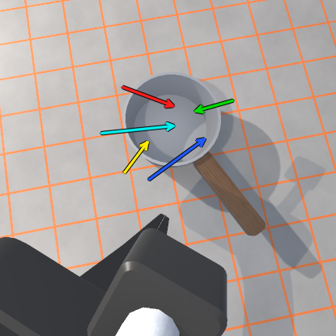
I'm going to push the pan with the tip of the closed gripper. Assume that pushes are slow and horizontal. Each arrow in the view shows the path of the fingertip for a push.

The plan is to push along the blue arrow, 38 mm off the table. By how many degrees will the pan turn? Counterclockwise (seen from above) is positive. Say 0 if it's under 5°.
35
